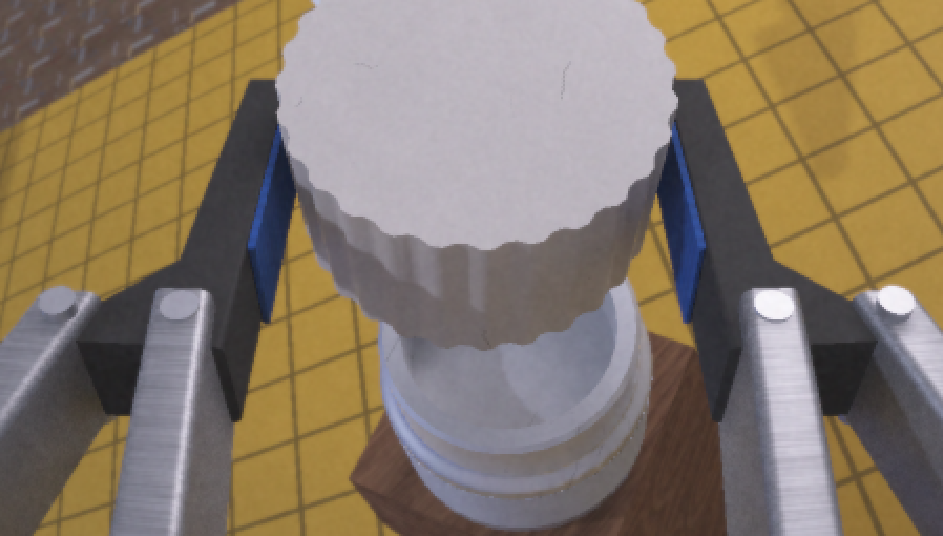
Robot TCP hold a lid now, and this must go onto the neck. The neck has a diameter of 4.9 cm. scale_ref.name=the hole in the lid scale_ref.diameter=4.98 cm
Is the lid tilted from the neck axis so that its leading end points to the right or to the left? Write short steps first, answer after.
Leading end at (476, 192)
20 mm back along its center line: (476, 114)
If it were straight, that would be at (462, 116)
The difference has a component of 14.8 px to the right
At about 7.07 px/mm, that's 14.8 / 7.07 = 2.1 mm
Its tail end leans asin(2.1 / 20) = 6° that way, so its leading end points to the left
Answer: Left

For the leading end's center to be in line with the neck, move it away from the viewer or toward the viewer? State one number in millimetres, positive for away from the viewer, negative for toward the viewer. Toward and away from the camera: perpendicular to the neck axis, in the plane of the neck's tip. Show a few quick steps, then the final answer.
Leading end at (476, 192), neck at (508, 326)
Gap along the axis ≈ 35.7 mm
Pushed straight on, it lands at (496, 294)
Its miss has a component of 33.5 px away from the viewer
Scale that way ≈ 4.82 px/mm
Offset = 33.5 / 4.82 = 7.0 mm
Answer: -7.0
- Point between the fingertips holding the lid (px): (476, 115)
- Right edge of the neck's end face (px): (632, 301)
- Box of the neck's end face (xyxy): [383, 217, 635, 447]
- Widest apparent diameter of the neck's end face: 254 px
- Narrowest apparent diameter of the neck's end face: 227 px
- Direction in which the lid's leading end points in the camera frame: [0.00, 0.60, 0.80]
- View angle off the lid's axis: 34°
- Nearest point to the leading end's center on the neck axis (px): (490, 228)
